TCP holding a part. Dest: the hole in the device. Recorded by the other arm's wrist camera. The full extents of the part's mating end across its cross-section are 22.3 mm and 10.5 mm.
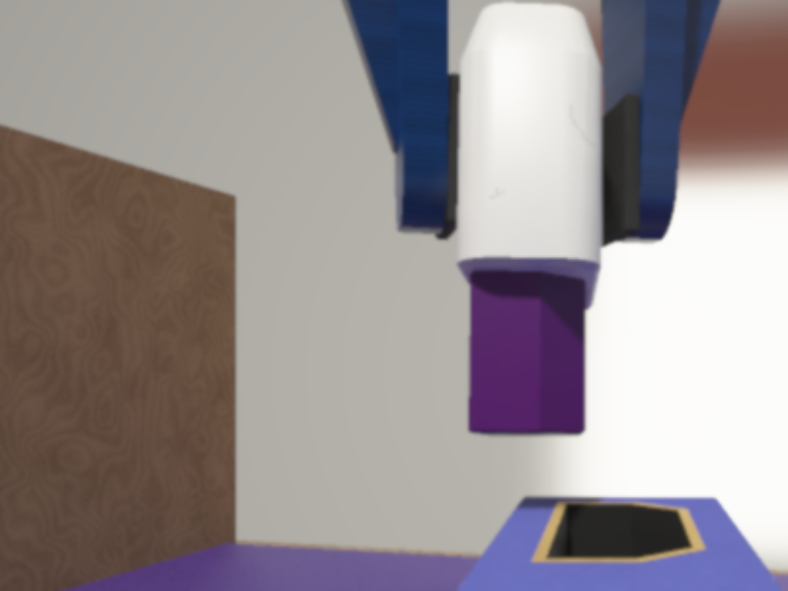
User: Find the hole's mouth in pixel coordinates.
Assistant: [621, 527]
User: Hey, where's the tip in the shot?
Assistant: [532, 434]
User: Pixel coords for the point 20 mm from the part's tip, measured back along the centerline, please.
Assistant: [534, 243]
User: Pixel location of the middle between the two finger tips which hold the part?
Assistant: [534, 236]
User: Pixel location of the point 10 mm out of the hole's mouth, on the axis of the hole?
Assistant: [621, 409]
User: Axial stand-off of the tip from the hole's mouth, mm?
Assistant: 6.5 mm
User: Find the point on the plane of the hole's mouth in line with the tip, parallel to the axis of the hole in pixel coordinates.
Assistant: [532, 498]
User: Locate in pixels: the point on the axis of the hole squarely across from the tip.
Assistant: [621, 450]
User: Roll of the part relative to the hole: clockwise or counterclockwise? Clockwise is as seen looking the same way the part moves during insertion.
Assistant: Counterclockwise
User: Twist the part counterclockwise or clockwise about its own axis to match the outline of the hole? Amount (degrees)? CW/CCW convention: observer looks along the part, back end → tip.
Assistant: 4° clockwise
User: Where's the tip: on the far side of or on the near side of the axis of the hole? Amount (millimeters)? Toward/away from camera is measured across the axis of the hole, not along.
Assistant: 15.2 mm to the far side
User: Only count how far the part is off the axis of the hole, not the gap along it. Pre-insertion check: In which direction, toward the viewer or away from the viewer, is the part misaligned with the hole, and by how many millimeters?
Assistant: Away from the viewer, 15.2 mm
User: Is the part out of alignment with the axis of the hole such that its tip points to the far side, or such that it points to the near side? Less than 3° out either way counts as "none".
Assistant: Near side
